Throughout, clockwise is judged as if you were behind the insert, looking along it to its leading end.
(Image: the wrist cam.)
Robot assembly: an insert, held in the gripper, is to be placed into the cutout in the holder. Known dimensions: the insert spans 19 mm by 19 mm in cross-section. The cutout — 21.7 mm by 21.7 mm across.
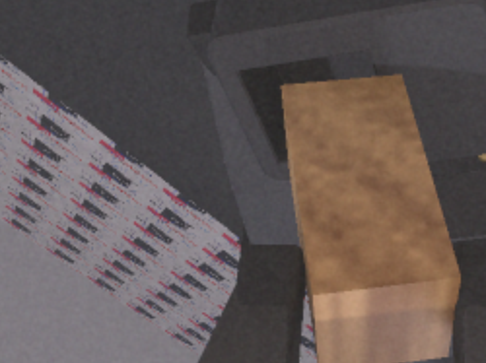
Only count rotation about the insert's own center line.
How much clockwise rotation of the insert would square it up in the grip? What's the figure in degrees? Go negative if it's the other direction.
-2
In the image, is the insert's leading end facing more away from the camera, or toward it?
Away
